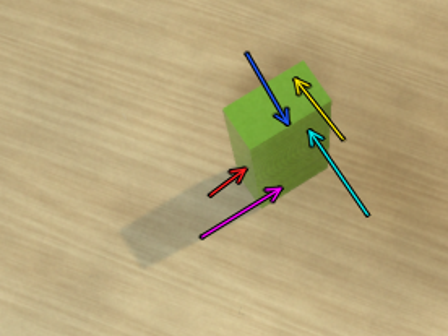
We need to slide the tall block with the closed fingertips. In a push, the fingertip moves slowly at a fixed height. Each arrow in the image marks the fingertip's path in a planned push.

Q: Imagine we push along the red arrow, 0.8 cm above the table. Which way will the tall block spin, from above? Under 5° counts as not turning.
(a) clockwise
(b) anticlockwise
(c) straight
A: a
